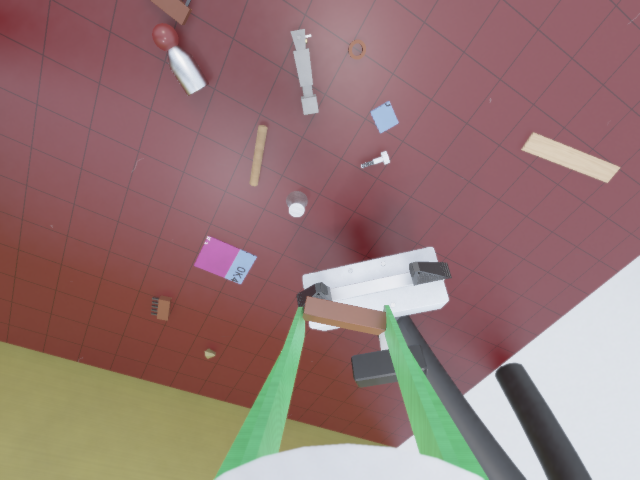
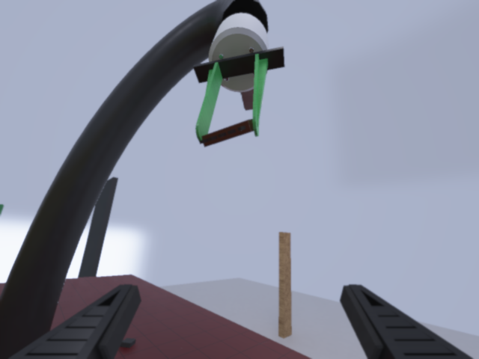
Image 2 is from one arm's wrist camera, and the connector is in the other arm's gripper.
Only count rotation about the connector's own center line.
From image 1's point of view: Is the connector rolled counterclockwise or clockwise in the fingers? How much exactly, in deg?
Clockwise, 11 degrees

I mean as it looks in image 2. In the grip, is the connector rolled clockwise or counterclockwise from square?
Counterclockwise

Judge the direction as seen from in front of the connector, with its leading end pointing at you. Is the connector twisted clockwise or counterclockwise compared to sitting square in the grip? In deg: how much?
Counterclockwise, 11 degrees
